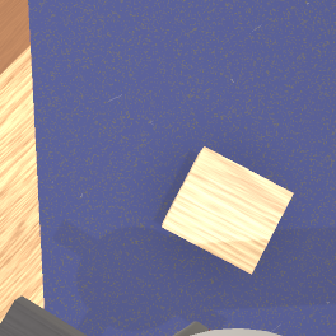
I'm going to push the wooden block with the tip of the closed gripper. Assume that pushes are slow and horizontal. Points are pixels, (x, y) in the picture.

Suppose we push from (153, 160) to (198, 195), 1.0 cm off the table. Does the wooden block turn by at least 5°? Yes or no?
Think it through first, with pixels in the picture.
In the picture, it goes mostly right.
The center of mass is at (222, 209).
The push's line passes through the center of mass.
Pushing right, through the center of mass, slides it with almost no turn.
Answer: No
